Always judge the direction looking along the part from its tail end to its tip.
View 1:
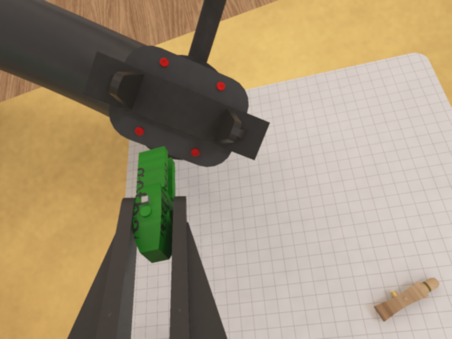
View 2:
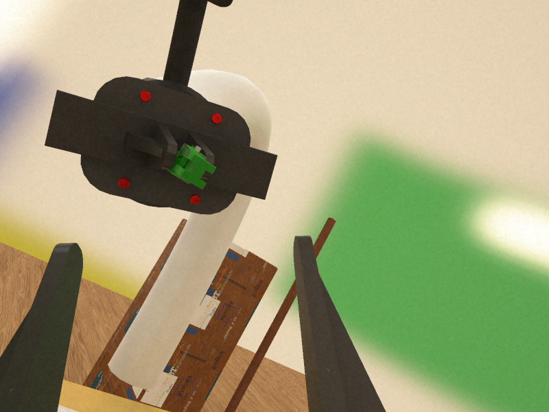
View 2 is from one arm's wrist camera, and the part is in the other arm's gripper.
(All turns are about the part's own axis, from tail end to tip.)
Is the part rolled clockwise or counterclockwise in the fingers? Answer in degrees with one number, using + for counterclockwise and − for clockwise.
18
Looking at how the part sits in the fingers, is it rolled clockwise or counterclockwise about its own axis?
Counterclockwise
